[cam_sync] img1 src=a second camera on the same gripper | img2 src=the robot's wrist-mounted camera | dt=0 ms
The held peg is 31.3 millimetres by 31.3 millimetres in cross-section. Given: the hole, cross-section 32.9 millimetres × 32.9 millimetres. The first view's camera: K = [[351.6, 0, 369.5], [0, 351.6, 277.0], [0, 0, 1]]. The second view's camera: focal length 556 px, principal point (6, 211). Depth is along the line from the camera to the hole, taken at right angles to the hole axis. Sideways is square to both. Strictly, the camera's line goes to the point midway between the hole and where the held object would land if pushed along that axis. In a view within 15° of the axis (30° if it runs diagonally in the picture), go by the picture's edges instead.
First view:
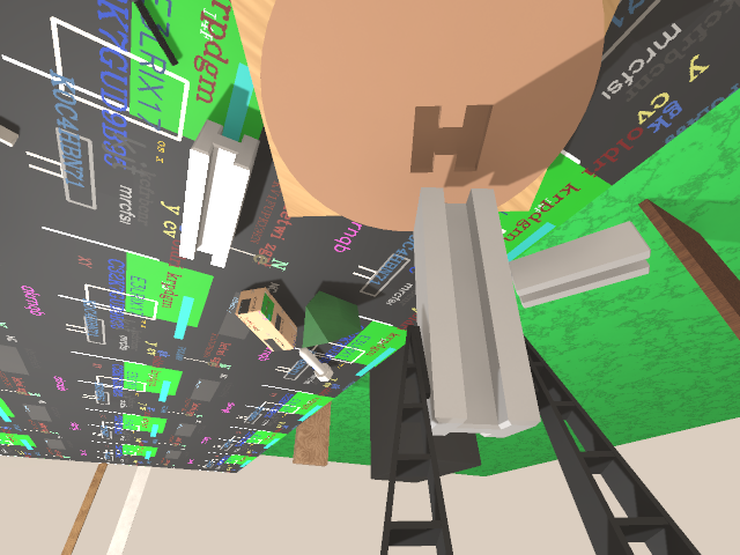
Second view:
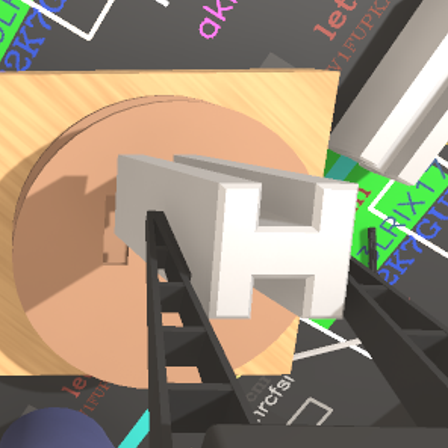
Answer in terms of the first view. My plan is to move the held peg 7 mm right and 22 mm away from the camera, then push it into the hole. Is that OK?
No. That move goes the wrong way. Tilt the held peg's rear end 5° right and 6° towards the camera, pivoting on its leading end. Shift the held peg 7 mm right and 22 mm towards the camera. Then guide it straight in.
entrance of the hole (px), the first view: (448, 141)
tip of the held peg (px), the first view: (449, 210)
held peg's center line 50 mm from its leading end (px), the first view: (460, 305)
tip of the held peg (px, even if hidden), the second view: (154, 194)
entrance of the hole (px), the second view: (141, 230)
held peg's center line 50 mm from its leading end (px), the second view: (204, 216)
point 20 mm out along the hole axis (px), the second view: (152, 247)
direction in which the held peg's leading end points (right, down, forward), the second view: [-0.04, -0.17, 0.99]
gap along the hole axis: 21 mm
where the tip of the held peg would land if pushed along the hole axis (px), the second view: (142, 181)
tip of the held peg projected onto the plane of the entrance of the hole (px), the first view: (443, 182)
